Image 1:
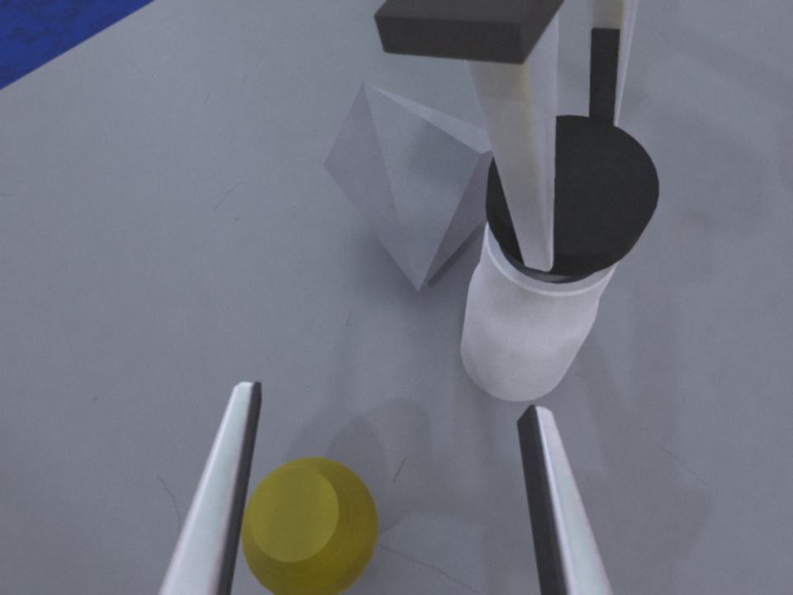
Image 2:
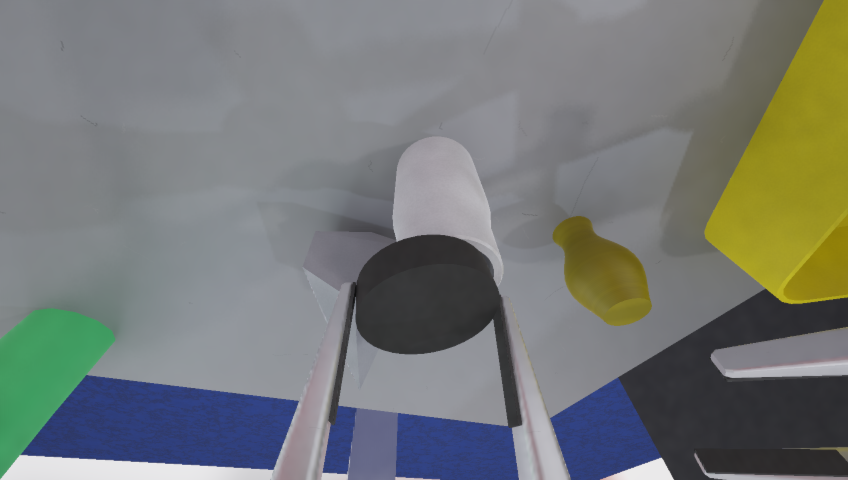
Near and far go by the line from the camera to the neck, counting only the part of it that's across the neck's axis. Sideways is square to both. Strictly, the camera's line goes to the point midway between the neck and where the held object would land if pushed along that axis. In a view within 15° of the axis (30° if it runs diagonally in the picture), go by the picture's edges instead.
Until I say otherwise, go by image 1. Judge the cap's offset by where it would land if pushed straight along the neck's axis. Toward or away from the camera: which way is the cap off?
Away from the camera
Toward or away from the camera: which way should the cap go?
Toward the camera
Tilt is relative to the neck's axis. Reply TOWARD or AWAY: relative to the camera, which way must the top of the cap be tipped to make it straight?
AWAY
